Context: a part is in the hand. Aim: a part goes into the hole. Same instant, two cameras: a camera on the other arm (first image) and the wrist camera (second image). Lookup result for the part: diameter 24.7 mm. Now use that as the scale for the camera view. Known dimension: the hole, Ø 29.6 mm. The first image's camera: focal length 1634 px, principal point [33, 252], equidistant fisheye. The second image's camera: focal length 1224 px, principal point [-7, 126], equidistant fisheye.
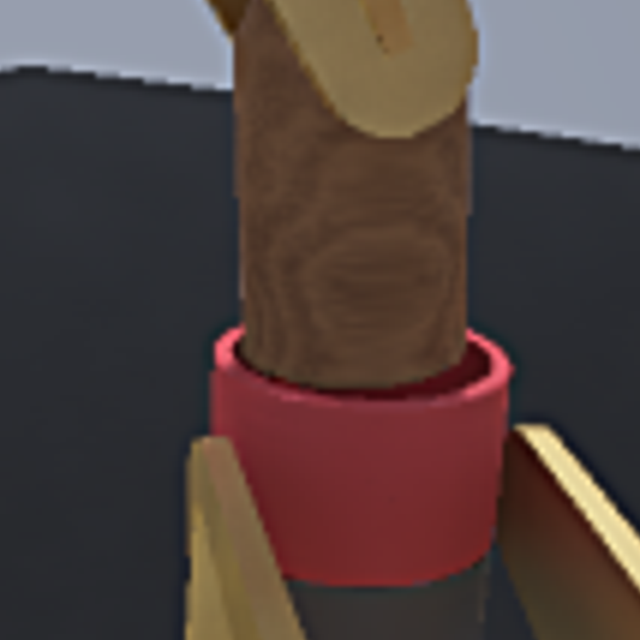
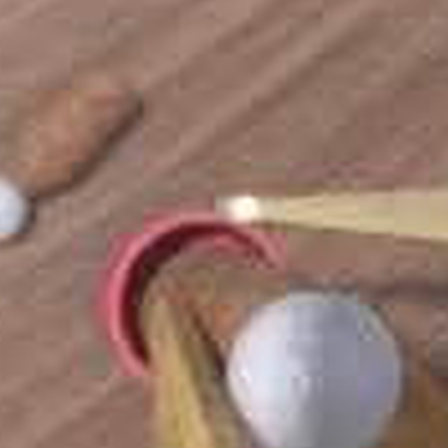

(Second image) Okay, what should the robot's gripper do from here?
Tilt the part's rear end 4.0 degrees toward the top of the picture, pivoting on its leading end. Then slide it straight in.
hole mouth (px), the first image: [363, 353]
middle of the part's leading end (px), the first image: [353, 349]
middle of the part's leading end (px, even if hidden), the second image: [210, 315]
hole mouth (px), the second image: [202, 306]
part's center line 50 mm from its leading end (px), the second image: [294, 367]
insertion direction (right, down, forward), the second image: [-0.03, 0.08, 1.00]
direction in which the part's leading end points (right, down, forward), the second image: [-0.05, 0.01, 1.00]
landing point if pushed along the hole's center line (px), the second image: [209, 315]
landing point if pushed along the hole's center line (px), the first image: [353, 358]
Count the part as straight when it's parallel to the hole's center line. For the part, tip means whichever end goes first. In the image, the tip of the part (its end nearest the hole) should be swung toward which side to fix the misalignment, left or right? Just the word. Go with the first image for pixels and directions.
left
